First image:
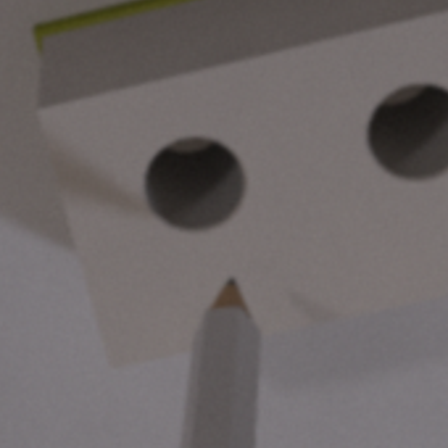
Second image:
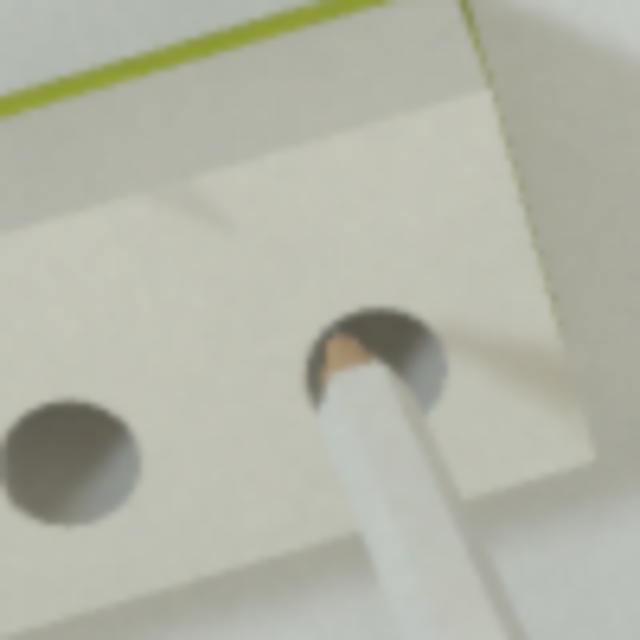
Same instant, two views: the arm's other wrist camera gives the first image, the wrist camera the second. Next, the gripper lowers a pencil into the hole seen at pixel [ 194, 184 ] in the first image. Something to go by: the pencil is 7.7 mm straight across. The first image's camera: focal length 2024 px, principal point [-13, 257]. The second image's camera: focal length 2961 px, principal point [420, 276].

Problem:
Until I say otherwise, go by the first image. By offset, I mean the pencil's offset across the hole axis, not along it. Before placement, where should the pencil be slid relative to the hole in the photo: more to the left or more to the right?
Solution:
It should be slid more to the left.
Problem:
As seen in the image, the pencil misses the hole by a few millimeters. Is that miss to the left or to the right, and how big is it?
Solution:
To the right, 3.0 mm
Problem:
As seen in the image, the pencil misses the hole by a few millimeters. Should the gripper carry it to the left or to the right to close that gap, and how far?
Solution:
To the left, 3.0 mm
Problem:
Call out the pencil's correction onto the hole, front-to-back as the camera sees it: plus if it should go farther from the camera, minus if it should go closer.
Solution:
-9.3 mm
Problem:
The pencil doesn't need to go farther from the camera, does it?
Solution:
No, it doesn't.
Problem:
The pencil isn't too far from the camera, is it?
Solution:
Yes, it is.
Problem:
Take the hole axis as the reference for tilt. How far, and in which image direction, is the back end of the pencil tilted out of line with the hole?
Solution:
6° to the left
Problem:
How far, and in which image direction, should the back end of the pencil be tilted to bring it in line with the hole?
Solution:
6° to the right
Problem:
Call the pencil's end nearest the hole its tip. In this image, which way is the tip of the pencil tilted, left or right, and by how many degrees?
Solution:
Right, 6 degrees
